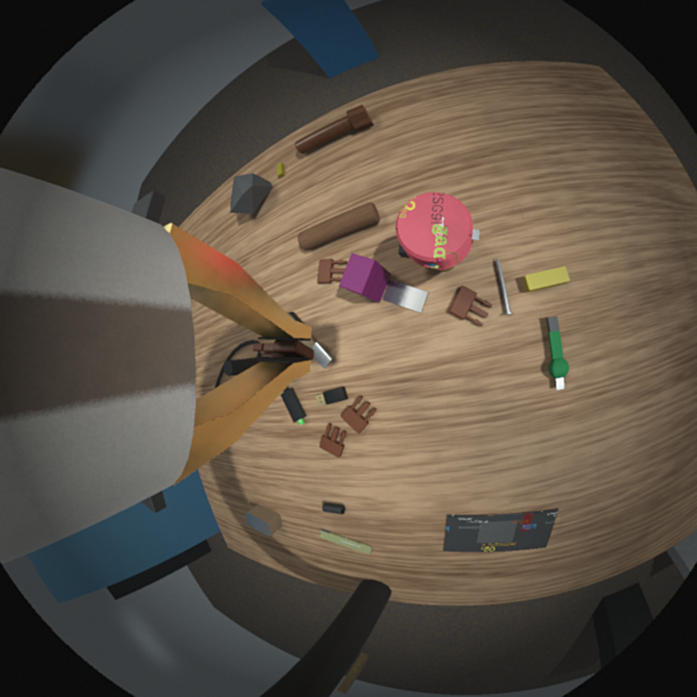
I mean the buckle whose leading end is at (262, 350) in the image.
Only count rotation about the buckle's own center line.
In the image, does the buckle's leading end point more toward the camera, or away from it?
away

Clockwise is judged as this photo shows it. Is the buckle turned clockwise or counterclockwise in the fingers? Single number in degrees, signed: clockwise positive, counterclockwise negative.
15
